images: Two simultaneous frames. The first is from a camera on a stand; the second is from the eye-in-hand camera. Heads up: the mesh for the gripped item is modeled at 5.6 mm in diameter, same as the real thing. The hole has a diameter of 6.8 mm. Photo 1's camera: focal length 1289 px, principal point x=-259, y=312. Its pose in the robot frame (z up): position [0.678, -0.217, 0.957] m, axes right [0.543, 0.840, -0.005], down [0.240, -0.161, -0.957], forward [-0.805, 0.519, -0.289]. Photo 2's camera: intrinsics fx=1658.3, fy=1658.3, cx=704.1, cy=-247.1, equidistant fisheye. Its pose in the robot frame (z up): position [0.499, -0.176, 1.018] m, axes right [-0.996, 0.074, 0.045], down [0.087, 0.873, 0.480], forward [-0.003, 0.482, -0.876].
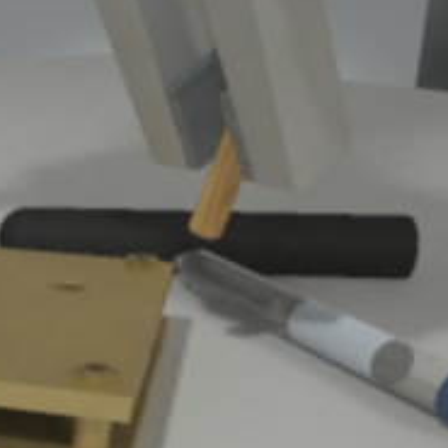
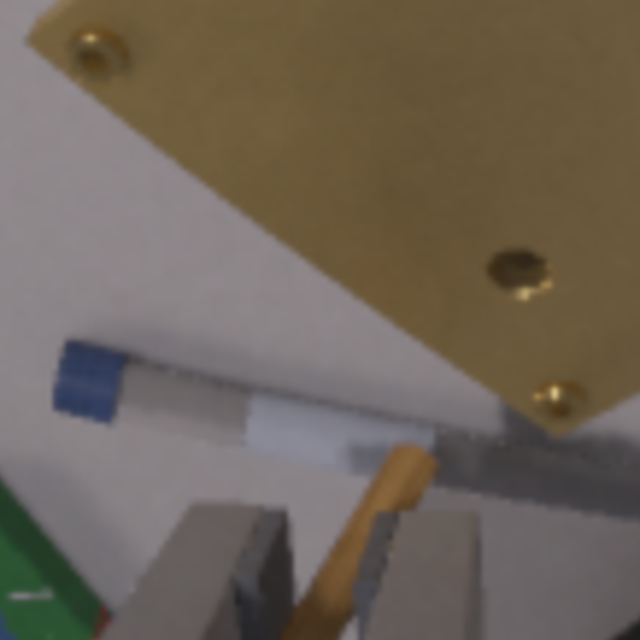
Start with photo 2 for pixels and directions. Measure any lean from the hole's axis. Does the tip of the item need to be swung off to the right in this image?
No.
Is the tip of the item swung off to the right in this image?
Yes.
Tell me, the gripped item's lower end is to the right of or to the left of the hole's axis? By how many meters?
0.0097 m left
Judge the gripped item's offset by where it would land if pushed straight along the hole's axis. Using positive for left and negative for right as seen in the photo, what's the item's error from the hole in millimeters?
+9.7 mm
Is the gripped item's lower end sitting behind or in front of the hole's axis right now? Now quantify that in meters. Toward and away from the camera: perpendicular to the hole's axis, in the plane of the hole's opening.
0.0210 m behind
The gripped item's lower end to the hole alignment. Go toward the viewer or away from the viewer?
Toward
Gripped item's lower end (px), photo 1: x=205, y=229
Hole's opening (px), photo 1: x=67, y=286
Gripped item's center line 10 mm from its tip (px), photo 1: x=224, y=180
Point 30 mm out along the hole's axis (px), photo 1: x=79, y=119
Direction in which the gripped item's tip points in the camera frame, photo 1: [-0.12, 0.81, 0.57]
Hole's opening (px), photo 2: x=518, y=272
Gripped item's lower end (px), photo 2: x=414, y=459
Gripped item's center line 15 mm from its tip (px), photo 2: x=356, y=558
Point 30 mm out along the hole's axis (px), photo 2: x=507, y=499
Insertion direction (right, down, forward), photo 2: [-0.04, -0.48, 0.88]
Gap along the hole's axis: 0.0107 m
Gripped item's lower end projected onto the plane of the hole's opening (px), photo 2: x=421, y=386
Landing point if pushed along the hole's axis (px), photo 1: x=199, y=288
